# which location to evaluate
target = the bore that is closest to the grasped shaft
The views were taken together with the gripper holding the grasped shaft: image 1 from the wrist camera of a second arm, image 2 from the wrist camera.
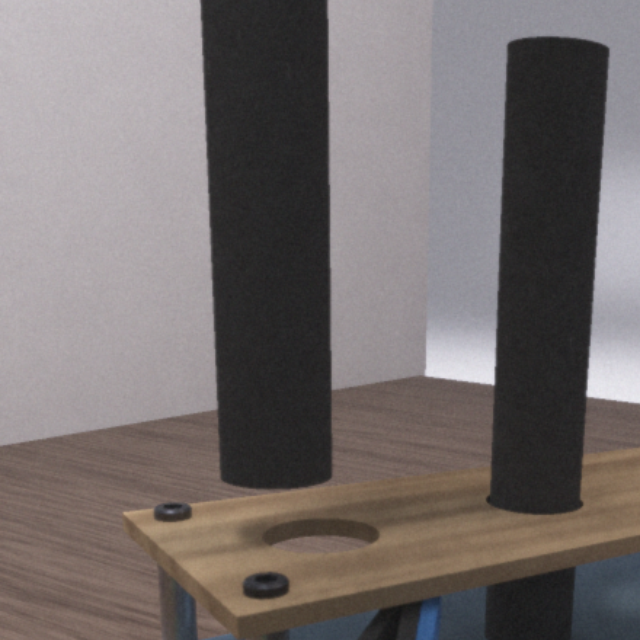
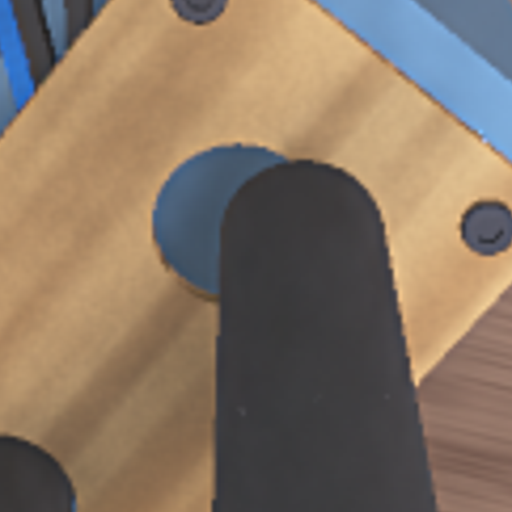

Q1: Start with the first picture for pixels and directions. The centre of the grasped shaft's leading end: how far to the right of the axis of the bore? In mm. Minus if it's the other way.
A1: -5.8
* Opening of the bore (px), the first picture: (321, 534)
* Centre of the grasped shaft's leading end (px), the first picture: (277, 475)
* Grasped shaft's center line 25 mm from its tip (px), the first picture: (272, 286)
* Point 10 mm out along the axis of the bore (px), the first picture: (321, 464)
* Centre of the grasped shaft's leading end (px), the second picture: (302, 239)
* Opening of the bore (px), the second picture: (238, 226)
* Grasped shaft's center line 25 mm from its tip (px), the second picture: (310, 344)
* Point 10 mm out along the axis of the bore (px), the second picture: (238, 263)
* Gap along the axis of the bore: 8.2 mm
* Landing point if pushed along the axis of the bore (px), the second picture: (300, 210)
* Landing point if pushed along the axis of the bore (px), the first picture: (278, 533)
